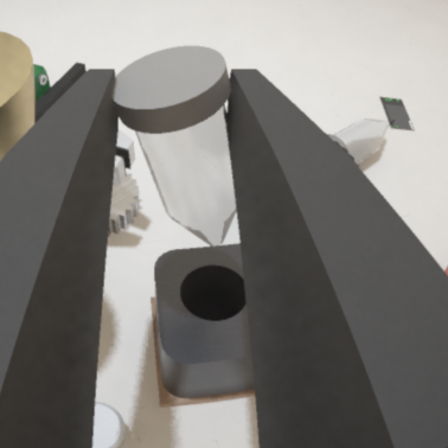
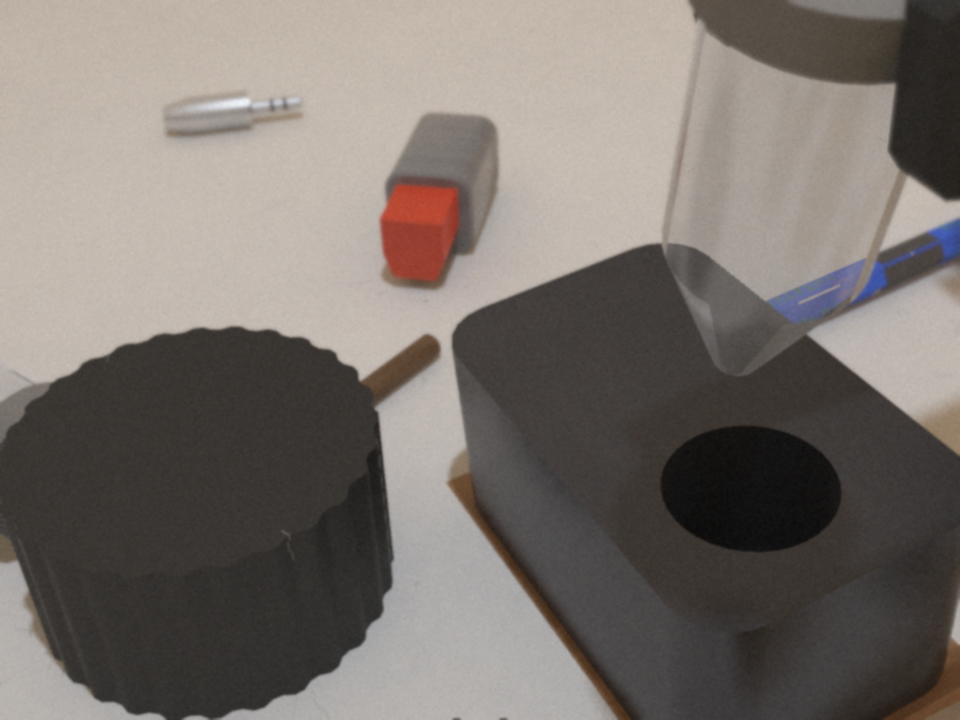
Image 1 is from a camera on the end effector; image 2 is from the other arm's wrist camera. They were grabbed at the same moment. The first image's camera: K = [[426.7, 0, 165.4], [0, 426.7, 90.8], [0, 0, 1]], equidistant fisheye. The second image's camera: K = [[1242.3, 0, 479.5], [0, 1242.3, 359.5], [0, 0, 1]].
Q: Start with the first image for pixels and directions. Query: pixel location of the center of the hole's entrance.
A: [214, 291]
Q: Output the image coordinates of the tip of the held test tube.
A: [215, 239]
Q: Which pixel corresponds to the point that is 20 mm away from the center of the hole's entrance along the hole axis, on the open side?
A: [219, 256]
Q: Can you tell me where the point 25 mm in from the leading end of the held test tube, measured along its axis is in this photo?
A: [198, 181]
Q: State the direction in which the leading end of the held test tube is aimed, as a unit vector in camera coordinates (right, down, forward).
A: [0.25, 0.83, 0.50]
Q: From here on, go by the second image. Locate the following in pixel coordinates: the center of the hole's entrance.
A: [749, 485]
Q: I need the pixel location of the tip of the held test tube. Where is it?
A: [735, 357]
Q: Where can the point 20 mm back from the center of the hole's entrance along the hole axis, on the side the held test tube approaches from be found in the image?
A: [755, 368]
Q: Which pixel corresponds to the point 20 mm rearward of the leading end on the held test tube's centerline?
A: [767, 240]
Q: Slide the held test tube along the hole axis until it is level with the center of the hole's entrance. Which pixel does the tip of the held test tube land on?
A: [730, 501]
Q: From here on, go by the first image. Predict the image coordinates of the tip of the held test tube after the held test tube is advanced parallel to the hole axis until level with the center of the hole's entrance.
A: [209, 283]
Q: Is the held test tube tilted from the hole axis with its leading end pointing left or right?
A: Right
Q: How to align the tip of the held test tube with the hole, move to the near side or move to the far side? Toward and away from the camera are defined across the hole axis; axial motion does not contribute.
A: Near side
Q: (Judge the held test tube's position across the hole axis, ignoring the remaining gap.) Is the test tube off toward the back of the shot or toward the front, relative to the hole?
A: Toward the back
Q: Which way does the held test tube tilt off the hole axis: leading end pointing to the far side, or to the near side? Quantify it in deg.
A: Far side, 3.1 degrees
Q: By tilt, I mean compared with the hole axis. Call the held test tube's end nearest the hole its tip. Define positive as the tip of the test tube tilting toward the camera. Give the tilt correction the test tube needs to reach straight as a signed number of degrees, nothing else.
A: 3.1
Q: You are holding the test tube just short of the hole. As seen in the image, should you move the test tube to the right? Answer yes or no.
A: Yes
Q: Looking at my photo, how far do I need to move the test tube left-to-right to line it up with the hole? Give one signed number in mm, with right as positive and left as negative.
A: +2 mm
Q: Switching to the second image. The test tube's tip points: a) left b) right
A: a
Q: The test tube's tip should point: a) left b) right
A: b
